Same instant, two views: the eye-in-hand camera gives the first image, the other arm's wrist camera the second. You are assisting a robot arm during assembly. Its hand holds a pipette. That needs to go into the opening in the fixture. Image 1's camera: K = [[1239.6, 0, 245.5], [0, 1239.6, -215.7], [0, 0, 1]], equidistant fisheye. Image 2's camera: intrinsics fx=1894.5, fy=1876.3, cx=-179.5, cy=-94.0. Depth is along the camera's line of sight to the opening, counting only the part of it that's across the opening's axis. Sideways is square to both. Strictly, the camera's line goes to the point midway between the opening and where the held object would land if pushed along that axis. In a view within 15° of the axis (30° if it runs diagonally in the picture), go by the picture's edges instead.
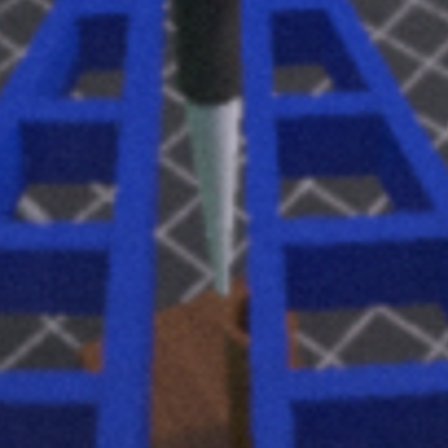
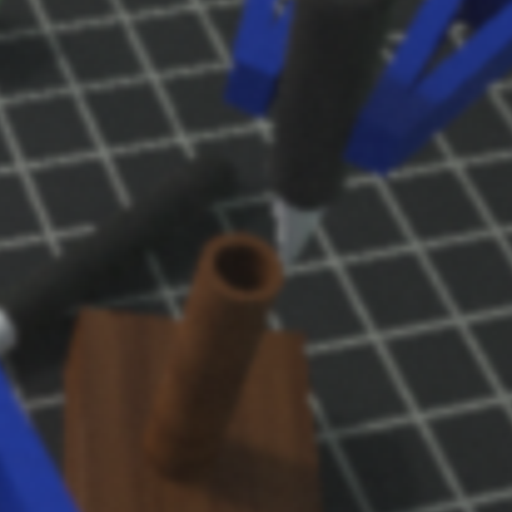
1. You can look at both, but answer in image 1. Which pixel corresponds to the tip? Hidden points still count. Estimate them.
[222, 292]
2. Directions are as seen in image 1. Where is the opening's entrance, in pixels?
[258, 314]
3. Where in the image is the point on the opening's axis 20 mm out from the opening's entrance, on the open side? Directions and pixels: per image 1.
[257, 245]
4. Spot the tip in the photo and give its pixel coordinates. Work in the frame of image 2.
[287, 260]
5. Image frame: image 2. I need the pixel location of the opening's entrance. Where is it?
[242, 266]
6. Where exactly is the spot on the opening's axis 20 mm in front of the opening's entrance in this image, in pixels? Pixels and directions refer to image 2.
[273, 179]
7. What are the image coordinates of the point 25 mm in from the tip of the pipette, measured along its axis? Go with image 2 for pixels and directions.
[300, 202]
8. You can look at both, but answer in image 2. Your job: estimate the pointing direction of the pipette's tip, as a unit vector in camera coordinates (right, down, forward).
[0.15, 0.46, 0.88]
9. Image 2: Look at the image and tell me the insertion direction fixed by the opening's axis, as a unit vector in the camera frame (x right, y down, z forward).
[-0.05, 0.72, 0.69]
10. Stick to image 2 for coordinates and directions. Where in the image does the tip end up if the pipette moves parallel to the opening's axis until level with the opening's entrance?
[277, 287]
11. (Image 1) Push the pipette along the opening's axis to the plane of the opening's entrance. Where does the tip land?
[223, 313]
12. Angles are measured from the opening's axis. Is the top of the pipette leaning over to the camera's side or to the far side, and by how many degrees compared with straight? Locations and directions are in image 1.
To the far side, 22 degrees.
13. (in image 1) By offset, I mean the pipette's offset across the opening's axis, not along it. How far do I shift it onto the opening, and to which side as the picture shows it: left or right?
5.4 mm to the right
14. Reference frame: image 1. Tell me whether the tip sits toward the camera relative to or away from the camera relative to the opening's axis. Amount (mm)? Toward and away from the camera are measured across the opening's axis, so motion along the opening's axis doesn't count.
Away, 0.5 mm
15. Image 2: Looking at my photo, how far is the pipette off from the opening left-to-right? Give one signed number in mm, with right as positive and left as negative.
+5.3 mm
